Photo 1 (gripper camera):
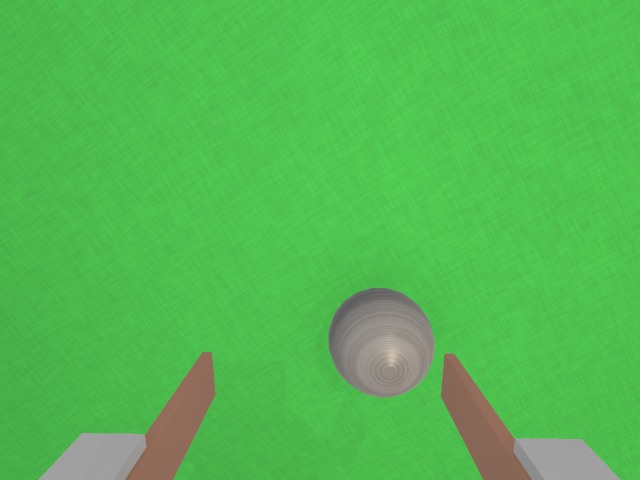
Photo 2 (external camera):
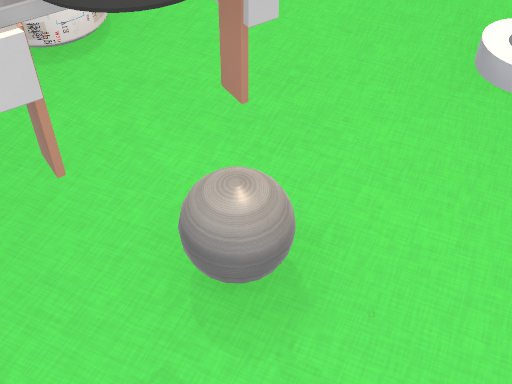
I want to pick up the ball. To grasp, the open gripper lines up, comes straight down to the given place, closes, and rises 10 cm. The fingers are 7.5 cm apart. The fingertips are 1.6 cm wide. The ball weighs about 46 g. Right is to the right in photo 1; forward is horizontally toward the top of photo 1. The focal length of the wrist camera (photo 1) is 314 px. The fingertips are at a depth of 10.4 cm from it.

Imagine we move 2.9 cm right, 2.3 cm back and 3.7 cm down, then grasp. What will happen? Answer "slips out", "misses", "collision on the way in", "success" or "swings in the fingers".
slips out
